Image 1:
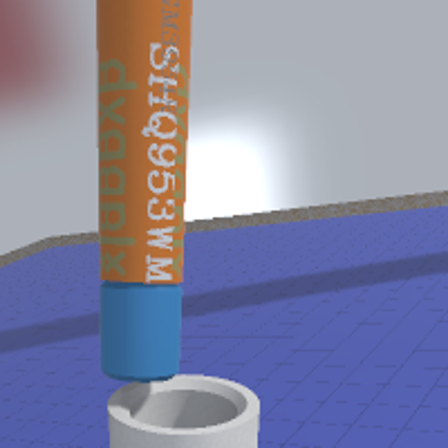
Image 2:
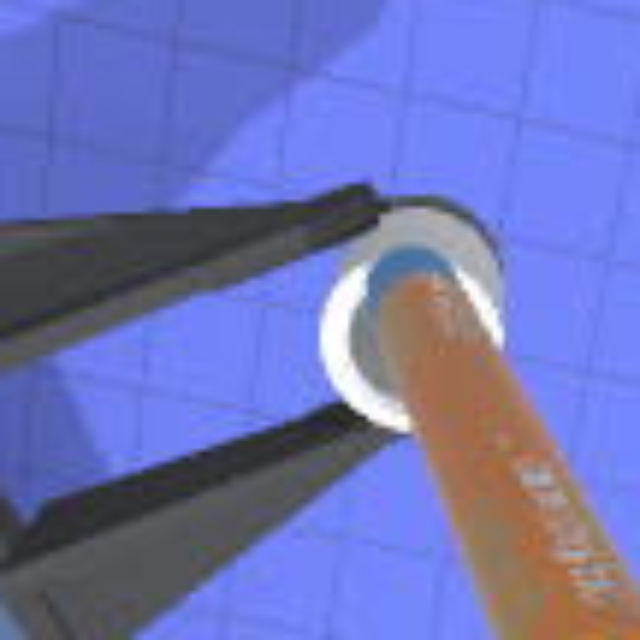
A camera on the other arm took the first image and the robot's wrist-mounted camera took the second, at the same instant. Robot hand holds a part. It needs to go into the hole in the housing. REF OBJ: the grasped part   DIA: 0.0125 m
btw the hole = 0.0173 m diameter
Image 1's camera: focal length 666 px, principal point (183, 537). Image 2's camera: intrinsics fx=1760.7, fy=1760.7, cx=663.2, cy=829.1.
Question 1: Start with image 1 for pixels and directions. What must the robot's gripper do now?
Swing the part's back end 3° to the left and 10° nearer to the camera, pivoting on its leading end. Shift the part 6.9 mm to the right and 3.6 mm nearer to the camera. Then push it straight in.
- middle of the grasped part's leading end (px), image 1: (140, 376)
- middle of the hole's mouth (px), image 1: (183, 401)
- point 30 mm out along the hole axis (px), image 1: (183, 188)
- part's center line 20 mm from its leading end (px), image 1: (141, 238)
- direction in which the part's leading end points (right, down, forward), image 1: [-0.04, 0.91, 0.41]
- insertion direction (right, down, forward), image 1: [0.00, 0.83, 0.56]
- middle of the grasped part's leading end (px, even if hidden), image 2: (411, 292)
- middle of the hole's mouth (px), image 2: (411, 344)
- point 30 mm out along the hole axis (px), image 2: (398, 423)
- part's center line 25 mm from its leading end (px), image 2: (437, 347)
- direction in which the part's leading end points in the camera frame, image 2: [-0.24, -0.51, 0.83]
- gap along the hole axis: 3.0 mm
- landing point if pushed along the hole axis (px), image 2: (412, 286)
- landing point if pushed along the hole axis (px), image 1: (140, 393)
